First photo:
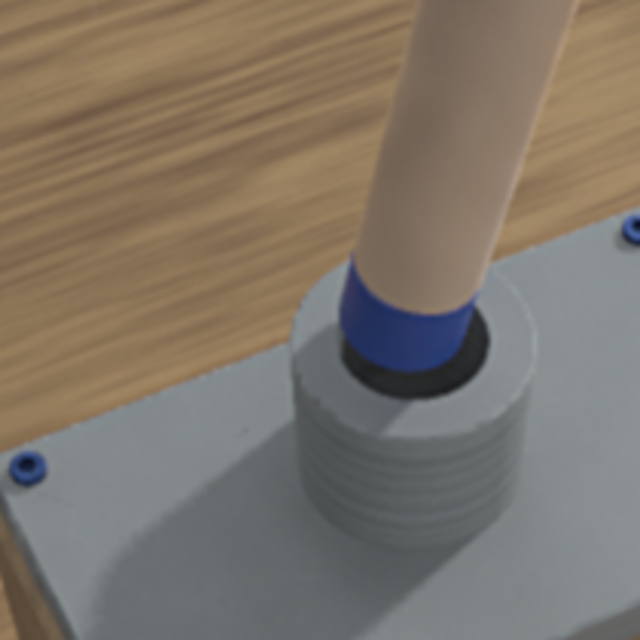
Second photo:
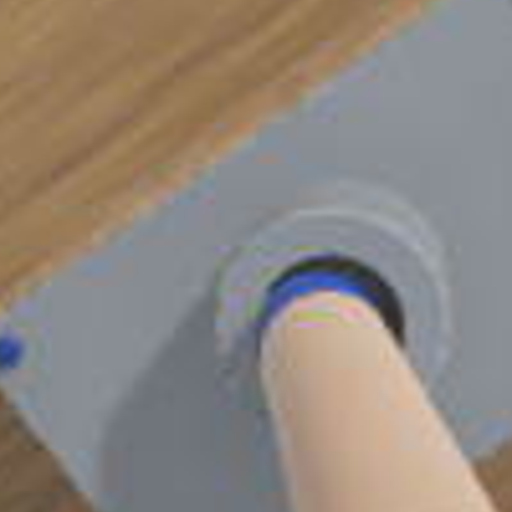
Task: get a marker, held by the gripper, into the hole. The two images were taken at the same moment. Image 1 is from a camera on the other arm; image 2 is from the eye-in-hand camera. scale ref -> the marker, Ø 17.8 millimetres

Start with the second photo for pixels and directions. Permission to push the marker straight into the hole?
Not yet. Tilt the marker's tail end 10 deg left and 4 deg to the far side, pivoting on its leading end. Shift the marker 1.9 mm right. Then slide it straight in.

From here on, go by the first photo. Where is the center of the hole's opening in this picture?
(413, 339)

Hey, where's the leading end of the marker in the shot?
(399, 323)

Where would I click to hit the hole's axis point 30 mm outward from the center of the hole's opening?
(416, 191)

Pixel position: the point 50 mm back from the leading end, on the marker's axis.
(478, 63)

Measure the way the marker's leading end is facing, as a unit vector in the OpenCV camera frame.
[-0.22, 0.50, 0.84]

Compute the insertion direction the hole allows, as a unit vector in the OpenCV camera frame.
[-0.04, 0.51, 0.86]

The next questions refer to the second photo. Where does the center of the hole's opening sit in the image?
(331, 326)

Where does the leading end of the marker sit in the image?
(316, 332)

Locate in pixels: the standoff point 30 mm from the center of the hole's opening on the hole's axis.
(313, 388)

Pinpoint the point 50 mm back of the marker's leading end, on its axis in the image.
(359, 439)

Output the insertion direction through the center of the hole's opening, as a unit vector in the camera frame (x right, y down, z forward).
[-0.01, -0.18, 0.98]

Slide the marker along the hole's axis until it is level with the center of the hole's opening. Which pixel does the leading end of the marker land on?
(318, 326)

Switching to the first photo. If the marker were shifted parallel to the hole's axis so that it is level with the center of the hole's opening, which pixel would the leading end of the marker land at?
(399, 337)
